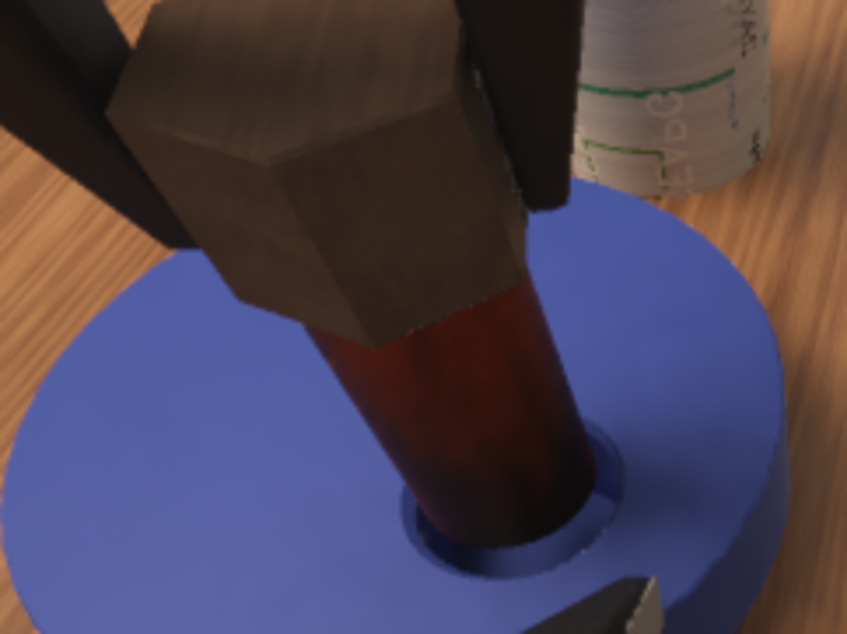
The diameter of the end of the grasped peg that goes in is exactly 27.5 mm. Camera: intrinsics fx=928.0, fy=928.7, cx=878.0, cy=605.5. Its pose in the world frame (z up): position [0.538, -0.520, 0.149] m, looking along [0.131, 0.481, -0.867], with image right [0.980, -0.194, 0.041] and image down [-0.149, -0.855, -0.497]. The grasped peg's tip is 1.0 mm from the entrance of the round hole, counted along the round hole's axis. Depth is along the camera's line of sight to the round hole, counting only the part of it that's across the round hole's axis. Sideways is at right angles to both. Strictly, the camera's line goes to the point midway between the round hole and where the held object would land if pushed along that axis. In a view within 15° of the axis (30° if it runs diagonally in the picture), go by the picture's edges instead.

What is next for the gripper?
It's lined up and straight, so slide it straight in.

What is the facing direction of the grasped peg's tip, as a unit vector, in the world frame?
[0.00, 0.00, -1.00]

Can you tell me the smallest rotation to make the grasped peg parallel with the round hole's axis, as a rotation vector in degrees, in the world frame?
[0, 0, 0]

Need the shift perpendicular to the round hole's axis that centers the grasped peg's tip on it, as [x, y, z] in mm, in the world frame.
[0.0, 0.0, 0.0]

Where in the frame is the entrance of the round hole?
(514, 487)

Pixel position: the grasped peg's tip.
(513, 484)

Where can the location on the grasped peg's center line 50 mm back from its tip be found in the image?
(383, 220)

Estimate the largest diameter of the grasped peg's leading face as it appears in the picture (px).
154 px

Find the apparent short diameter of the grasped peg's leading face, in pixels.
114 px

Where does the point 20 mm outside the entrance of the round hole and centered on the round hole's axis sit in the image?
(473, 404)

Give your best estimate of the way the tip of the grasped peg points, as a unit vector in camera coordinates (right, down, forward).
[-0.04, 0.50, 0.87]

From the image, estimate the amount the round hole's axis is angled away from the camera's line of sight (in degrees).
41 degrees

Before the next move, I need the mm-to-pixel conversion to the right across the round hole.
6.4

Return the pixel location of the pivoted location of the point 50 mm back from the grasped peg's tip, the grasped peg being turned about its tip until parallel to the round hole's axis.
(383, 220)

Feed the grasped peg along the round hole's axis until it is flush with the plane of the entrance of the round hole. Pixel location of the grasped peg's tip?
(514, 487)

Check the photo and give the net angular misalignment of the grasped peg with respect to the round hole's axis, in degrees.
0 degrees
